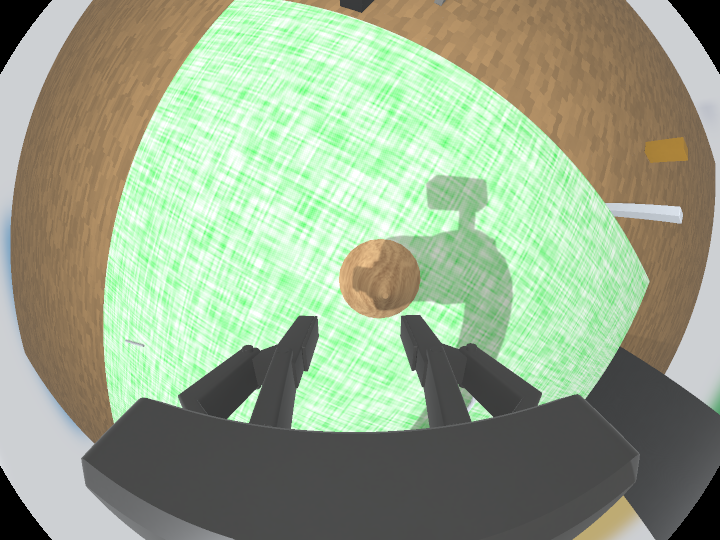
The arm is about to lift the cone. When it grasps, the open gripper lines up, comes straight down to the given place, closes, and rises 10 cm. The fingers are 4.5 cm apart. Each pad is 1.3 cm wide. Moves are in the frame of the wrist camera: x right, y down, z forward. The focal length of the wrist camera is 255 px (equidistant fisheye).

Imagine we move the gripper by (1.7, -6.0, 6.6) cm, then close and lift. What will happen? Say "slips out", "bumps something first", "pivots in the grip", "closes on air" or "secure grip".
closes on air

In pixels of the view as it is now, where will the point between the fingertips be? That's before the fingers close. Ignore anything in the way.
(381, 233)

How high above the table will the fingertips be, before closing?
3.2 cm

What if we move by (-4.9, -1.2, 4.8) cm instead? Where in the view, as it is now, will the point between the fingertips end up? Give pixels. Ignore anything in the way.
(293, 295)

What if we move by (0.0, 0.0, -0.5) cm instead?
(359, 328)

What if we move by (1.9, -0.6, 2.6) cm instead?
(389, 308)

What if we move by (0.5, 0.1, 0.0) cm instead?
(368, 328)
